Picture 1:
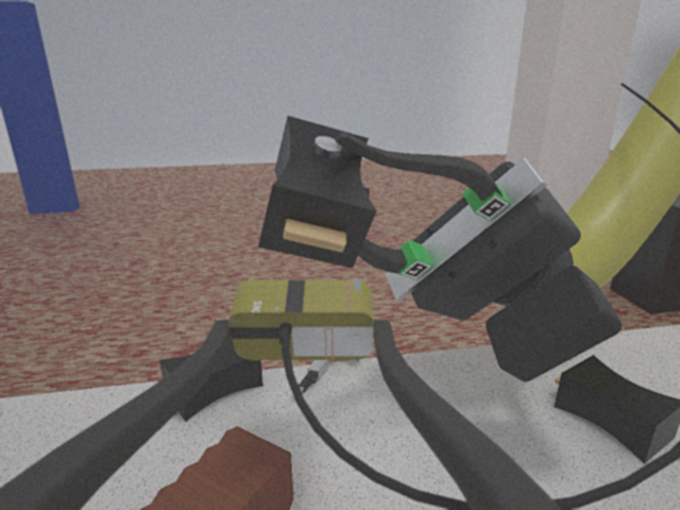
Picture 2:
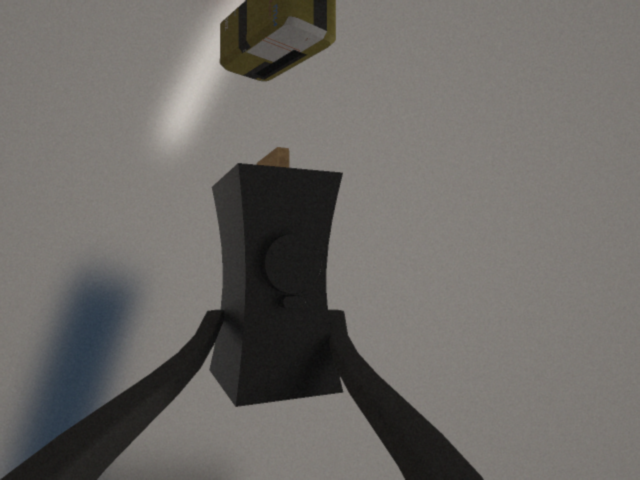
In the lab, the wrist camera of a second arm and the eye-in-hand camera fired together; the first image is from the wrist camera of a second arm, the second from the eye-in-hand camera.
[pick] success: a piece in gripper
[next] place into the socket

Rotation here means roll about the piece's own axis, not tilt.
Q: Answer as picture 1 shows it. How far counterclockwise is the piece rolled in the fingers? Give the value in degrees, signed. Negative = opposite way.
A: 22

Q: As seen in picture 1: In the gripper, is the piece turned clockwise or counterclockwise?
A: counterclockwise

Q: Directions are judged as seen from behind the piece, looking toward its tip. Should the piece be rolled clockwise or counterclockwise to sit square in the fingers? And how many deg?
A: counterclockwise, 22°

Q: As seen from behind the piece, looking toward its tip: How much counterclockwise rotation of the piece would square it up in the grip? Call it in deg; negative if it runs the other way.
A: 22
